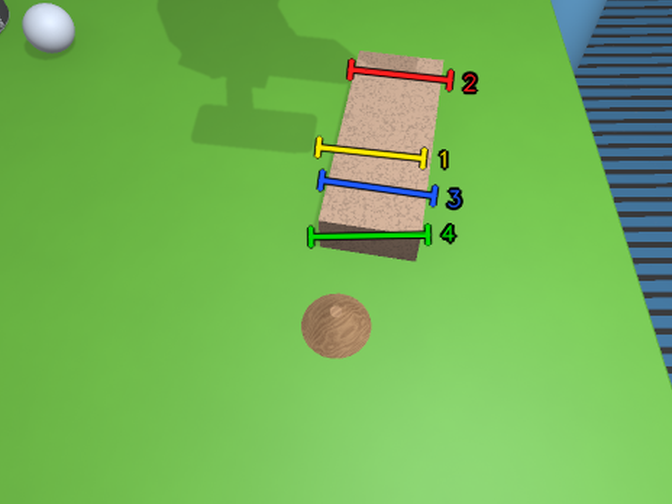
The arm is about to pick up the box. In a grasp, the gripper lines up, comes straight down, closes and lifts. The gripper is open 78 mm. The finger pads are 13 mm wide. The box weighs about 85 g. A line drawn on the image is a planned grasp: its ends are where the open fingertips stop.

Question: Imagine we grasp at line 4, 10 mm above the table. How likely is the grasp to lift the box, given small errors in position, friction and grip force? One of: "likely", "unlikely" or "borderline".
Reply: likely
